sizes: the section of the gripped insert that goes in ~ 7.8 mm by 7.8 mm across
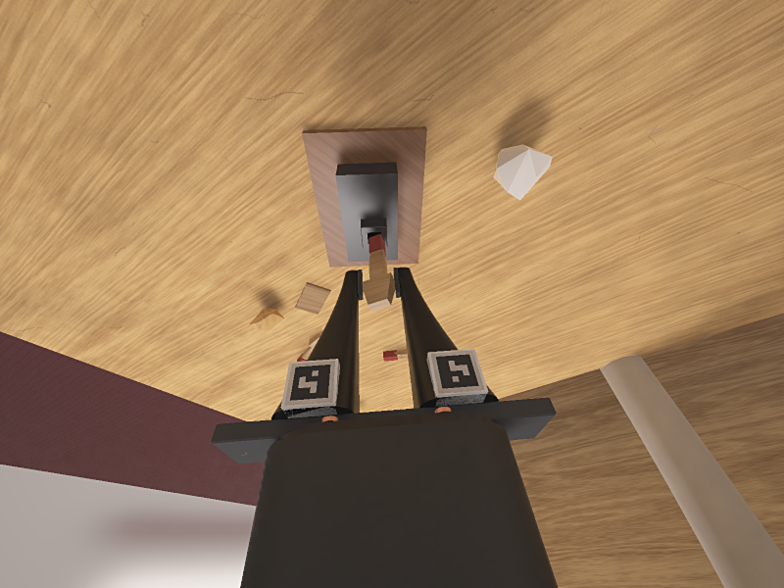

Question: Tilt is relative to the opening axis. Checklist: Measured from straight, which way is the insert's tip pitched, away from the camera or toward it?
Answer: The tip is pitched 2.3° away from the camera.
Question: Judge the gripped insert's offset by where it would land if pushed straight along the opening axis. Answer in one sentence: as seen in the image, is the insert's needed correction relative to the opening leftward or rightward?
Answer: Its needed correction is leftward.
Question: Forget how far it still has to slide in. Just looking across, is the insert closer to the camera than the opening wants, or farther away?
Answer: farther away
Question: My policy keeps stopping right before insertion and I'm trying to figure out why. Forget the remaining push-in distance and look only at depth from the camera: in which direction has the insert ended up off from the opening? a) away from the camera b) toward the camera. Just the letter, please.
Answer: a
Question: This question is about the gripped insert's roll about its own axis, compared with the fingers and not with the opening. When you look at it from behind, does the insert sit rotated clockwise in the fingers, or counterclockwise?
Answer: counterclockwise
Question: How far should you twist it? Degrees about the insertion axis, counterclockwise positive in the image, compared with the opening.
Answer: -19.7
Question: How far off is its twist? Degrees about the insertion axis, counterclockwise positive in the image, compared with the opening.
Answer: +19.7
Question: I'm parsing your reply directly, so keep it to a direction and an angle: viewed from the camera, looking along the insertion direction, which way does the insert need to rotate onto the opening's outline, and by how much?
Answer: clockwise 19.7°
